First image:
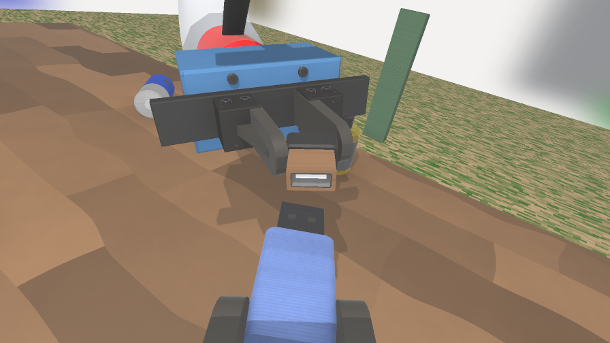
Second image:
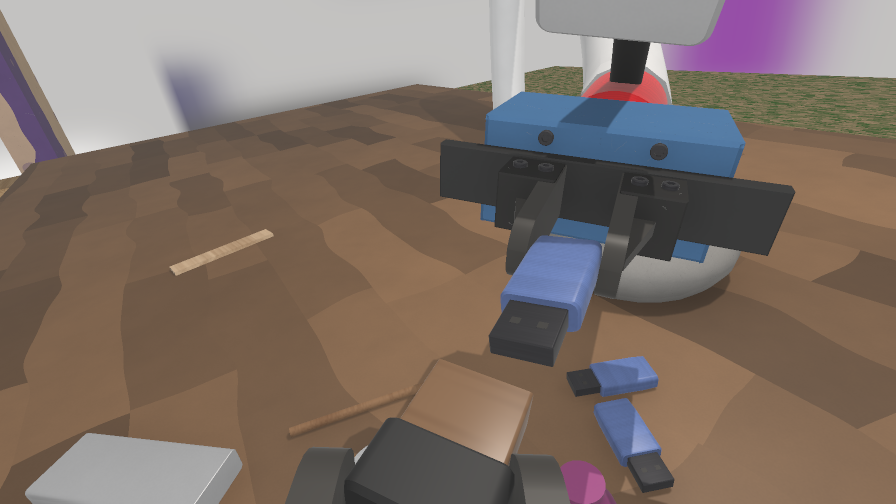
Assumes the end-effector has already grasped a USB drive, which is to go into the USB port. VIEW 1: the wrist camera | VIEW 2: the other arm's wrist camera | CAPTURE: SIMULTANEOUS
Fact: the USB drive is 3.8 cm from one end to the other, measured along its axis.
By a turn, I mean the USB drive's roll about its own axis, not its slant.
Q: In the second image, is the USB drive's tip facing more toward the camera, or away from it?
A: Toward
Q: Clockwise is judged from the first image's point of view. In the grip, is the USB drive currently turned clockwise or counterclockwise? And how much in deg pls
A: Clockwise, 8 degrees
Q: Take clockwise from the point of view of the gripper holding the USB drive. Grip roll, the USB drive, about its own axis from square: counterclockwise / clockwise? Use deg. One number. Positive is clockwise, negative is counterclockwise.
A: 8
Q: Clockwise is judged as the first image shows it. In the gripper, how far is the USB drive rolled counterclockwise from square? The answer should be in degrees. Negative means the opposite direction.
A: -8
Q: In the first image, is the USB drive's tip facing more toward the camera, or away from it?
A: Away
